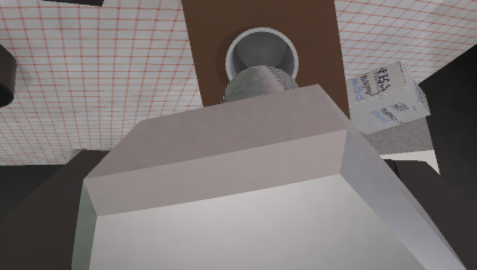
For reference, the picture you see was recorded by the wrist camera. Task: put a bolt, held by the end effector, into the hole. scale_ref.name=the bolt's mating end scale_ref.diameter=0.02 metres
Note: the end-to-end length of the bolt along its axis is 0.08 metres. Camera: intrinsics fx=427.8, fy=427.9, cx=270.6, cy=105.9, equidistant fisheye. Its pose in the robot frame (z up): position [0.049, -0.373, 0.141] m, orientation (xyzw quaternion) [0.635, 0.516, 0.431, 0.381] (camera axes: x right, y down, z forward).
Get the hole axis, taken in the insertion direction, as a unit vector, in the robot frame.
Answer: [0.82, -0.02, -0.58]
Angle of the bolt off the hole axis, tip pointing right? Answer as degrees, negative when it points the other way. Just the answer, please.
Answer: +1
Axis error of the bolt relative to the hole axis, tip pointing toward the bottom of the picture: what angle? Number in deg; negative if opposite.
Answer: +1
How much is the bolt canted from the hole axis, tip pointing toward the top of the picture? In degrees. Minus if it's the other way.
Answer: -1
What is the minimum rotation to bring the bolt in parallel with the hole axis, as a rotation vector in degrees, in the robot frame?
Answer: [0, 2, 0]
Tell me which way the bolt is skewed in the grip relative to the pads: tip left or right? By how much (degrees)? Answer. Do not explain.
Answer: Right, 1 degree
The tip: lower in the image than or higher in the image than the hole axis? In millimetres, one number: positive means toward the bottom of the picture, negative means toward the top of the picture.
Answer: +4.2
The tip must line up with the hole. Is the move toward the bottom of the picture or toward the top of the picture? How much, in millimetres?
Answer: Up, 4.2 mm
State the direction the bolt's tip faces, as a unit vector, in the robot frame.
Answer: [0.83, -0.01, -0.55]
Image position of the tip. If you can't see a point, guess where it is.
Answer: (262, 103)
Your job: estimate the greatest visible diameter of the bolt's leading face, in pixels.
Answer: 72 px
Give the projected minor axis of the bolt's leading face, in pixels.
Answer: 70 px
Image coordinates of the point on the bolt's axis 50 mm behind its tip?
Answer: (261, 188)
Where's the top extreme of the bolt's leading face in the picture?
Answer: (262, 67)
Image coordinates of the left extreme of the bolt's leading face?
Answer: (226, 103)
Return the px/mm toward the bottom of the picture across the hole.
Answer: 3.1
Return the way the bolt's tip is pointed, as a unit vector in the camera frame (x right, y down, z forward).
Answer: [-0.02, -0.24, 0.97]
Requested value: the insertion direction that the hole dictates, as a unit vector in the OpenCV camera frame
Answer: [-0.03, -0.26, 0.96]
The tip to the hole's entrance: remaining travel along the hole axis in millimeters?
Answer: Unclear from nearly end-on: about 23 to 38 mm. A side view would help.
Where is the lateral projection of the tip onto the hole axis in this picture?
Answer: (262, 86)
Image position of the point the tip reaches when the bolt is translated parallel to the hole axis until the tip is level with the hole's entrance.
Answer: (261, 76)
